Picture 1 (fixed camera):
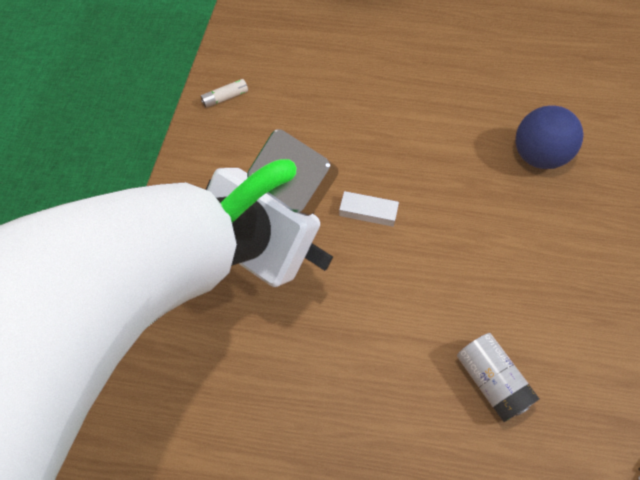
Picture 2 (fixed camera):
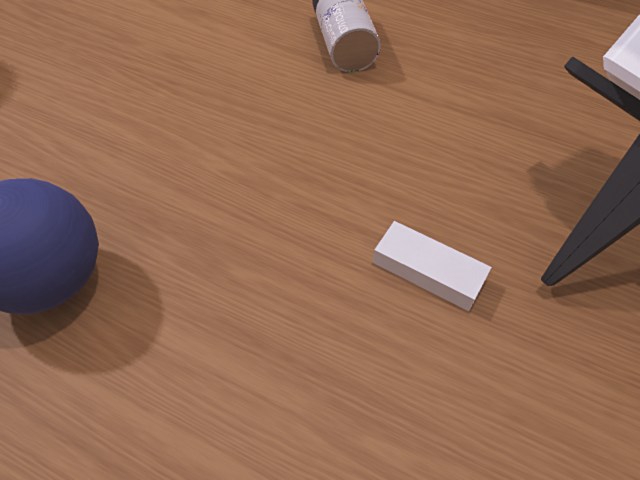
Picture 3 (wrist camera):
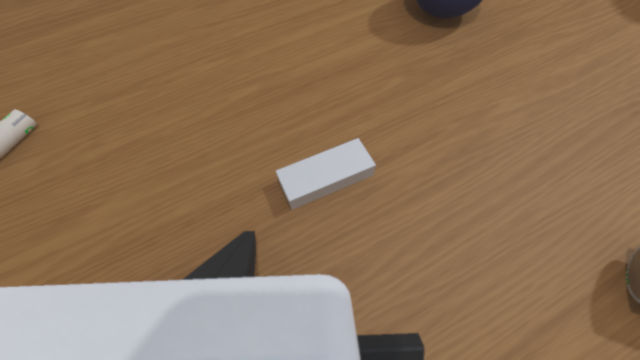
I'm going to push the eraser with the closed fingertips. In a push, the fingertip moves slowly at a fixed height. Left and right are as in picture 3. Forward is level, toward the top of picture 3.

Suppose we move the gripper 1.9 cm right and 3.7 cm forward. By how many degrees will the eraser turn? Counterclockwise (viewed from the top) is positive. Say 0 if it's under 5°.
-14

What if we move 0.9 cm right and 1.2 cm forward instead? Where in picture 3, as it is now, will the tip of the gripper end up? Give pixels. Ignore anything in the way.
(269, 215)
